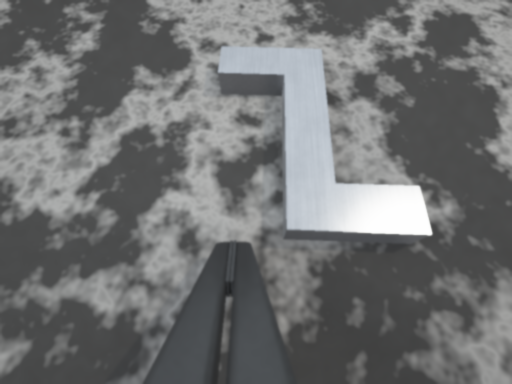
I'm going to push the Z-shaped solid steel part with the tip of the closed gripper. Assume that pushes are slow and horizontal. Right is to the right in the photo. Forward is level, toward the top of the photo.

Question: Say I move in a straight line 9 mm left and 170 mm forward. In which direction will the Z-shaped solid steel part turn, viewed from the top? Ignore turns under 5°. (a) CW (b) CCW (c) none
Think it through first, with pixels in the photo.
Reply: The push goes from (233, 247) to (230, 27).
In the photo, it goes mostly up.
The center of mass is at (304, 132). Projected to the push's height, it's at (305, 128).
The push's line passes left of the center of mass.
Pushing up, left of the center of mass, turns it clockwise.
Answer: a

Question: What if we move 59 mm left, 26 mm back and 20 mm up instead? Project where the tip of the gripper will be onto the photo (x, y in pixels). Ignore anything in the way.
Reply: (72, 304)

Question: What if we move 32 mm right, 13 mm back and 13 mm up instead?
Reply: (305, 271)

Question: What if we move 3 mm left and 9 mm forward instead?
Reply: (229, 230)

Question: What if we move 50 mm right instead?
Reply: (334, 247)
